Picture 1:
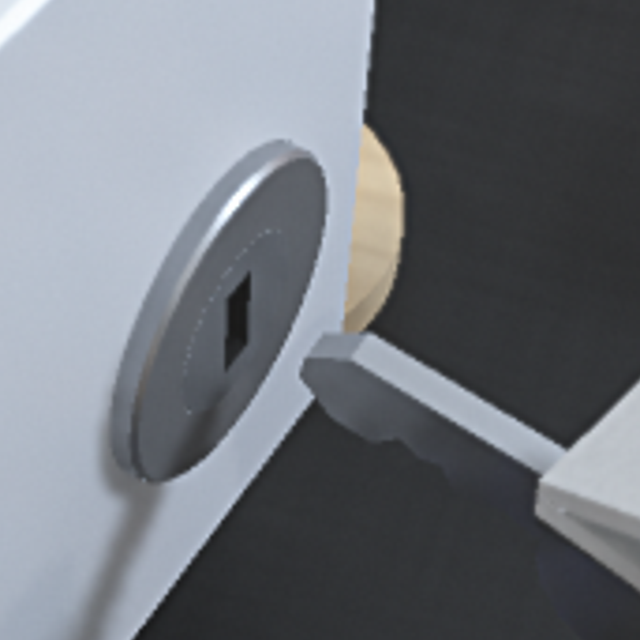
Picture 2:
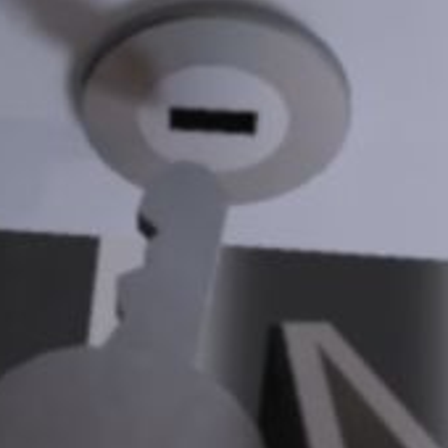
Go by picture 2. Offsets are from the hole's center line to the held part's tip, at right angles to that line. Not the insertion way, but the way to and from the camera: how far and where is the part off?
1.5 mm too far from the camera
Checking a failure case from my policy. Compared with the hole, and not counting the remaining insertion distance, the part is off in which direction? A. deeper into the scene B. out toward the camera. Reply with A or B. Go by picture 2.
A
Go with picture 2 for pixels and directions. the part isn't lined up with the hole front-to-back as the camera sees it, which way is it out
back, away from the camera
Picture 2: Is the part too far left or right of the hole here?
left
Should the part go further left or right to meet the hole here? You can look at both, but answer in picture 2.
right
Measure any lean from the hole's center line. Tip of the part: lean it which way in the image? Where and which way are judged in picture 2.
Left
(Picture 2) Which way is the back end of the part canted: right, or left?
It's canted left.
